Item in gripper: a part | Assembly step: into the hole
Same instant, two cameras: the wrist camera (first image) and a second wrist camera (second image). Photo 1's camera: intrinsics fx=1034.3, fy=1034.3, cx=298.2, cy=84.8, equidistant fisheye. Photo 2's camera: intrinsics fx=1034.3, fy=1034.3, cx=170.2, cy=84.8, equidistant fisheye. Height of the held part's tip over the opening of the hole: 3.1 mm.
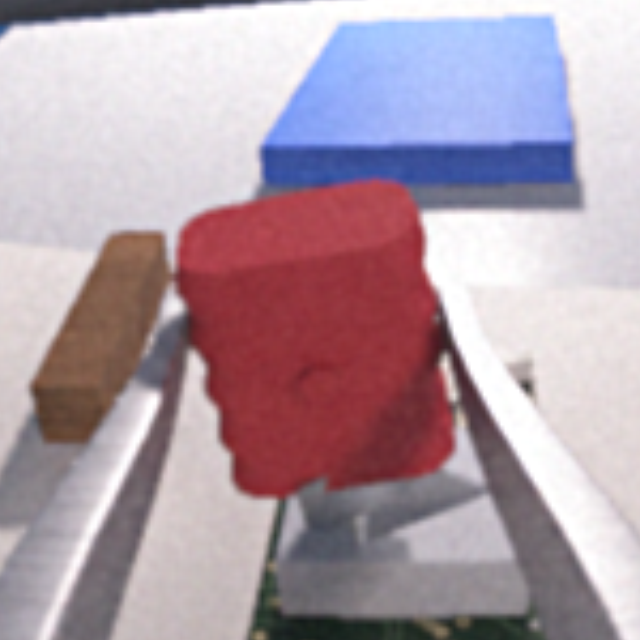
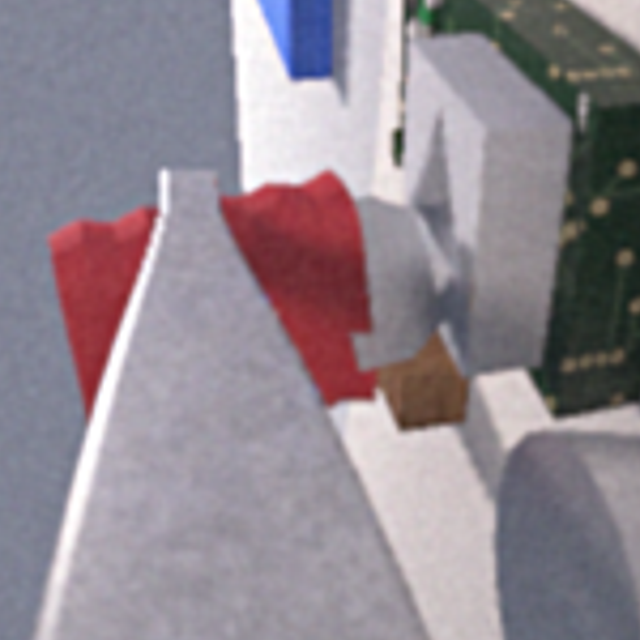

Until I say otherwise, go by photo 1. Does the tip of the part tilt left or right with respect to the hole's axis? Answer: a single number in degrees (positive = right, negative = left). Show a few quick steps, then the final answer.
Tip at (352, 495)
50 mm back along its center line: (296, 241)
If it were straight, that would be at (328, 224)
The difference has a component of 31.4 px left
At about 7.21 px/mm, that's 31.4 / 7.21 = 4.4 mm
Its back end leans asin(4.4 / 50) = 5° that way, so its tip points right
=> +5

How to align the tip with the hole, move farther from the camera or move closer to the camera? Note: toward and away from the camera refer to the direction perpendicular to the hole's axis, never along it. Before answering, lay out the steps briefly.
Photo 1: tip at (352, 495), hole at (406, 491)
Photo 2: tip at (422, 269), hole at (435, 203)
Let g be the gap along the axis, d the offset away from photo 1's camera, and s the offset to the right in photo 1
s ≈ -8.9 mm
In photo 1 it looks -0.2 mm out along the axis: 0.76 g + 0.65 d + 0.02 s = -0.2
In photo 2 it looks 3.0 mm out along the axis: 0.96 g + 0.26 d - 0.12 s = 3.0
Solving: g = 3.0 mm, d = -3.5 mm
=> Farther

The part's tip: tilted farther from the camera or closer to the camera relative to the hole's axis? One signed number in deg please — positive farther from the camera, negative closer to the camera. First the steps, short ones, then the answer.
Tip at (352, 495)
50 mm back along its center line: (296, 241)
If it were straight, that would be at (328, 224)
The difference has a component of 12.6 px closer to the camera
At about 3.18 px/mm, that's 12.6 / 3.18 = 4.0 mm
Its back end leans asin(4.0 / 50) = 5° that way, so its tip points farther from the camera
=> +5

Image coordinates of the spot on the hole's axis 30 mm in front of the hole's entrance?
(398, 343)

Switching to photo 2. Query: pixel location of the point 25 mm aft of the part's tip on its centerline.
(261, 308)

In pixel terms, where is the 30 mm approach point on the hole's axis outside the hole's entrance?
(238, 225)

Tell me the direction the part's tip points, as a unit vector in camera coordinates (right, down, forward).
[0.98, -0.19, 0.10]

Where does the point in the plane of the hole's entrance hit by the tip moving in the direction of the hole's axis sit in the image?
(441, 267)

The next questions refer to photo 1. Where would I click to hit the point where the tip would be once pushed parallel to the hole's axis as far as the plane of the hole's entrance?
(353, 509)

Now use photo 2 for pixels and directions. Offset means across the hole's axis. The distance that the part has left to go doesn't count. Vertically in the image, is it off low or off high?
Low
